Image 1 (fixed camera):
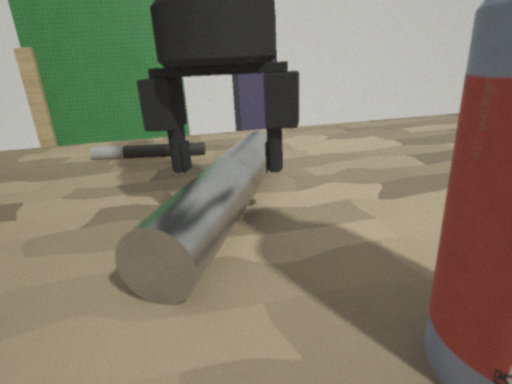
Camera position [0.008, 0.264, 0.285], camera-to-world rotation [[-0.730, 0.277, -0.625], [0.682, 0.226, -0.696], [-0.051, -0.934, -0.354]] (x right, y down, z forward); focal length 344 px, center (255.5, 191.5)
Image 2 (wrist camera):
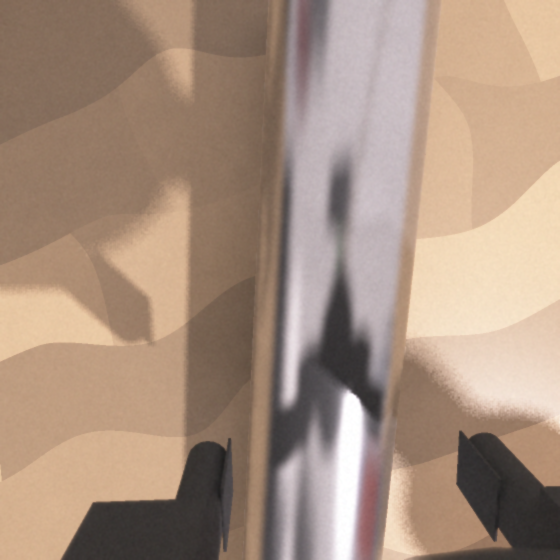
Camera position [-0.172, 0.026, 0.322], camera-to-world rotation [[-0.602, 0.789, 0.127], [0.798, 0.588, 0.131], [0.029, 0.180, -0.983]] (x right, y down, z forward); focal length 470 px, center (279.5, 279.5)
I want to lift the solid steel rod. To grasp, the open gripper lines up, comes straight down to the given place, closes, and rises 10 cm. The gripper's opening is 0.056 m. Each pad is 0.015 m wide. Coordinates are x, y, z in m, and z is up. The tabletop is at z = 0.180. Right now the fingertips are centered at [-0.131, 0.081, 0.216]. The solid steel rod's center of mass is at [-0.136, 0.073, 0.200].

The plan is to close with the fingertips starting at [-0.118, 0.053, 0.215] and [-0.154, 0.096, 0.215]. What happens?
It slips out of the fingers as they lift.
